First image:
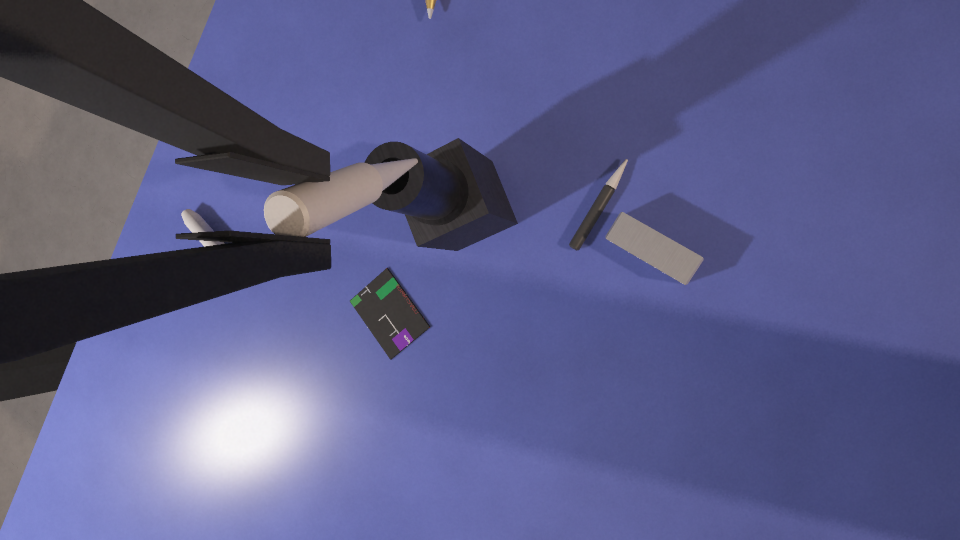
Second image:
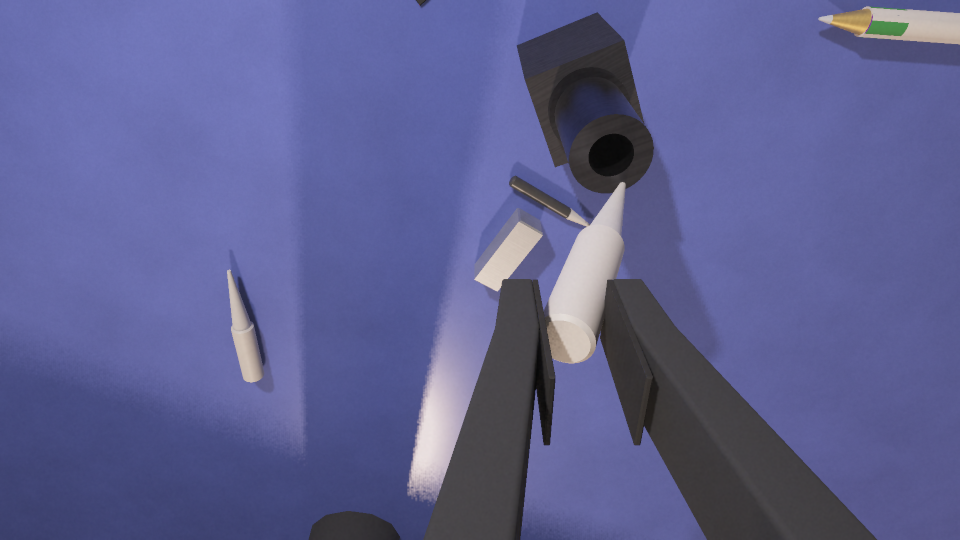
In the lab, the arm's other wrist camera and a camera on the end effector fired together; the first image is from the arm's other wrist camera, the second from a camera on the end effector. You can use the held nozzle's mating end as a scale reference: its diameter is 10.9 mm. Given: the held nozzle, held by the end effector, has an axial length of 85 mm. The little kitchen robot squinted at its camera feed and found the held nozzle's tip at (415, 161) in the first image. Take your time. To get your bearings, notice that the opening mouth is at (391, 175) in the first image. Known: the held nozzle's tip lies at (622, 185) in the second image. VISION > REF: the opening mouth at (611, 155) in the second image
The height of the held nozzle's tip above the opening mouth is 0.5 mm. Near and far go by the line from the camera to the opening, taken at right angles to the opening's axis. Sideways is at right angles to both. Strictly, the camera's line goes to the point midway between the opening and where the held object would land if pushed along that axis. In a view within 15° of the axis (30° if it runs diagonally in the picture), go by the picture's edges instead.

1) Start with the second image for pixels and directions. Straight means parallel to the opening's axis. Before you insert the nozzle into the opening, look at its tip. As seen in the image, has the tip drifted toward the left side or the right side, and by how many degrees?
The right side, 17 degrees

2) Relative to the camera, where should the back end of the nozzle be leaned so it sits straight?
Away from the camera

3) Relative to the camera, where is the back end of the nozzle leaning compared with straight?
Toward the camera

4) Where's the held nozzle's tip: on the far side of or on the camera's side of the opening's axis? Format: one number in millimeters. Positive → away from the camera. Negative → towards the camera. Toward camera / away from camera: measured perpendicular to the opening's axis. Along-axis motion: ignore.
+11.5

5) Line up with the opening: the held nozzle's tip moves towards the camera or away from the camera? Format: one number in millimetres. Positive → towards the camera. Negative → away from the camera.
+11.5
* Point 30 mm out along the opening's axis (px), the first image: (353, 161)
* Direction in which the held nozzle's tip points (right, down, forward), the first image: [0.29, -0.34, 0.90]
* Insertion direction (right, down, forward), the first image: [0.30, 0.01, 0.95]
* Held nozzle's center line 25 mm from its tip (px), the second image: (610, 218)
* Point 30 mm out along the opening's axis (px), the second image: (631, 197)
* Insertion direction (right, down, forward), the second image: [0.00, -0.56, 0.83]
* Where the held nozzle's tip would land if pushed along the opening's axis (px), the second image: (622, 184)
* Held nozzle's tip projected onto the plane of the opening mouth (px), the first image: (415, 161)

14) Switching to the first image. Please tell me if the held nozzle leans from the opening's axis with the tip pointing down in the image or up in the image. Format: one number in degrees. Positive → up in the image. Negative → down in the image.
+19

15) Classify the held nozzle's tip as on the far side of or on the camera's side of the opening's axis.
Camera's side

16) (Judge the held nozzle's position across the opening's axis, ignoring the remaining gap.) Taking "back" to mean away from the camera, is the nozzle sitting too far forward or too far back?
too far forward
